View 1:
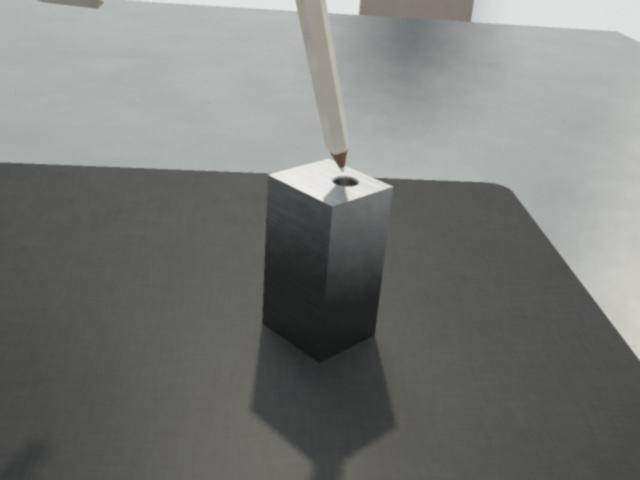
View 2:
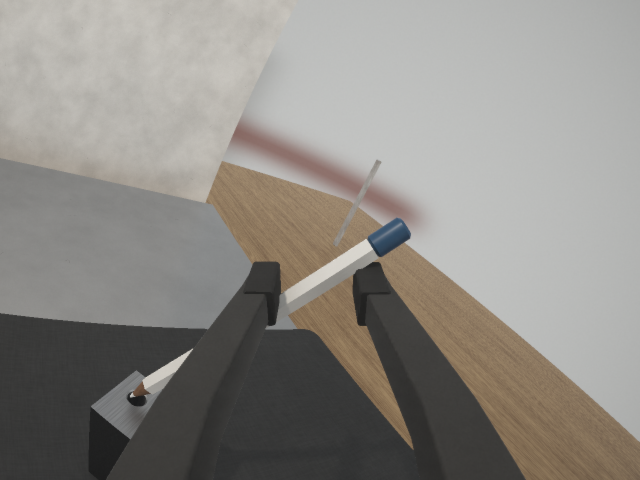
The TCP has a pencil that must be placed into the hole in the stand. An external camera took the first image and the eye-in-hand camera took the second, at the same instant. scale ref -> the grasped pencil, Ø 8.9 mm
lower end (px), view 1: [342, 171]
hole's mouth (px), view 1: [345, 181]
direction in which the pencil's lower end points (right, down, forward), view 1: [0.14, 0.56, 0.81]
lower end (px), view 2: [130, 396]
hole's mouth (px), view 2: [137, 397]
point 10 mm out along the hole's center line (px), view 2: [139, 384]
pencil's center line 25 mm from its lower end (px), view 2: [164, 376]
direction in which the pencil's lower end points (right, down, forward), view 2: [-0.83, 0.54, 0.11]
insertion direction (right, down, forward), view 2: [-0.44, 0.85, 0.29]
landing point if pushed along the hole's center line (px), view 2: [129, 399]
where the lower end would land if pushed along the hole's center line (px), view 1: [342, 177]

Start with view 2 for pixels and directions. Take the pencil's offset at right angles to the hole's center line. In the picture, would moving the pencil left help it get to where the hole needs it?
No

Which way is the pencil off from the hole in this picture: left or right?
left

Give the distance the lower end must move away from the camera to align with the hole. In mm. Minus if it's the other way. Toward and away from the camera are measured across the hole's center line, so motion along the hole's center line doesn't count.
2.2

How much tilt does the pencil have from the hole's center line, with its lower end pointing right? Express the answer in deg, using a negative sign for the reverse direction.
-31

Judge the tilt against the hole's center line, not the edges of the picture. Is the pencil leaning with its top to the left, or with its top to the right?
Top to the right

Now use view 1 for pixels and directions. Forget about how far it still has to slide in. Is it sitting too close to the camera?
No

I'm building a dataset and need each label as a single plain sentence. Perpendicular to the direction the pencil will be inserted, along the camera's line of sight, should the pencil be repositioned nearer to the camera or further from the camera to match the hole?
It should be repositioned nearer to the camera.
